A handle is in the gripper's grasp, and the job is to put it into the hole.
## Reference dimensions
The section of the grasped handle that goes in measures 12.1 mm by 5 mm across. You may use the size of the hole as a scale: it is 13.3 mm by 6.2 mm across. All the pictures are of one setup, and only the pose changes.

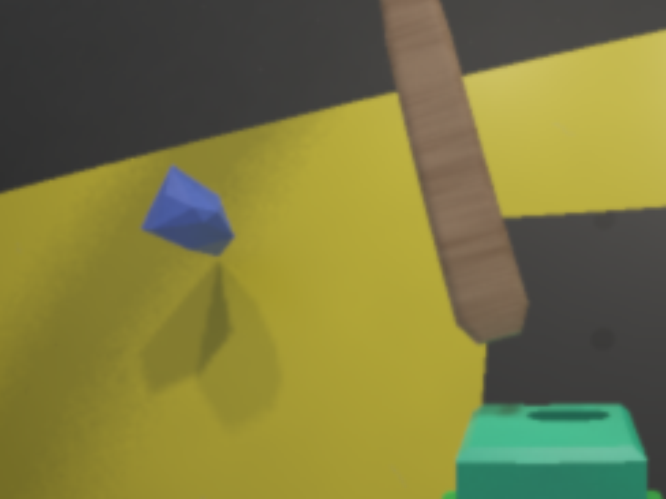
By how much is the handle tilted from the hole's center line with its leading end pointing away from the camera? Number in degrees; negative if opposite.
-19

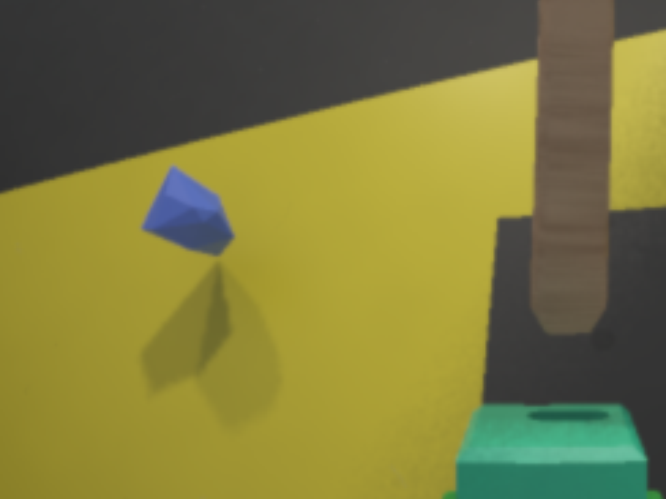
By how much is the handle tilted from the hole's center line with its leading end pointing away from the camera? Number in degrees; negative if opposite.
2

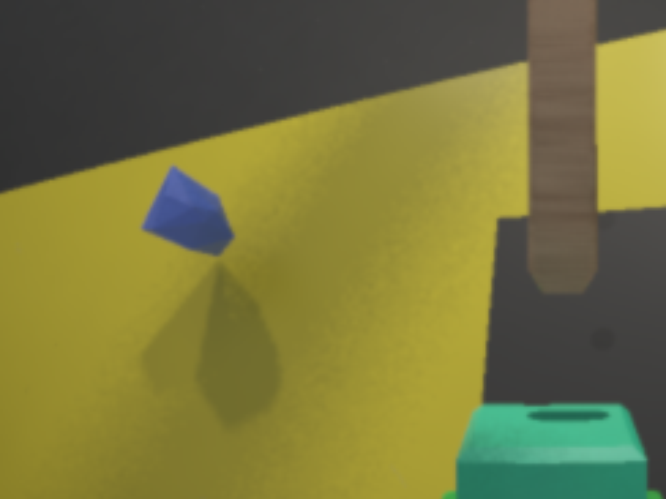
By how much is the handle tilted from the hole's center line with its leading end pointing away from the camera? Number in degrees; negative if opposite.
0

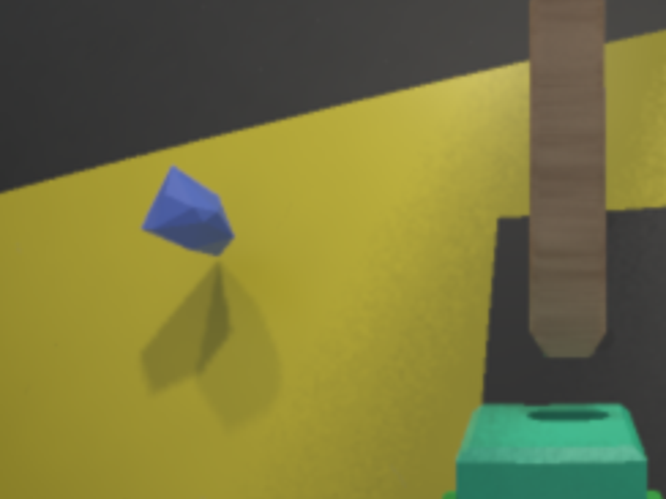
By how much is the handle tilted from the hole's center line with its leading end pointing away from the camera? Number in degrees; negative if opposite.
0

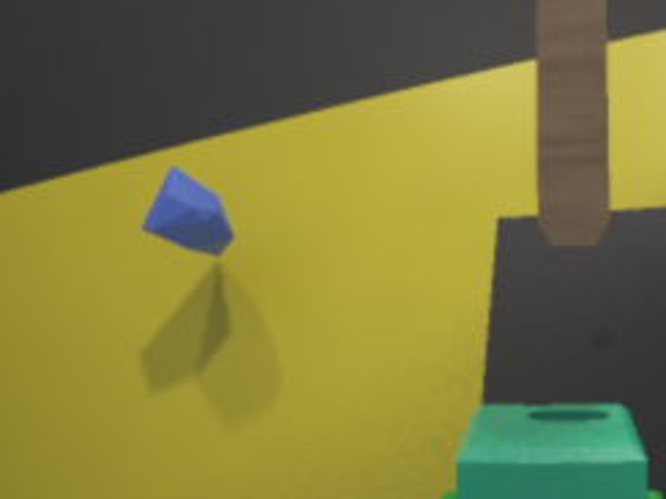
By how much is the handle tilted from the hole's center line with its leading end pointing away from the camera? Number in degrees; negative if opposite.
-3
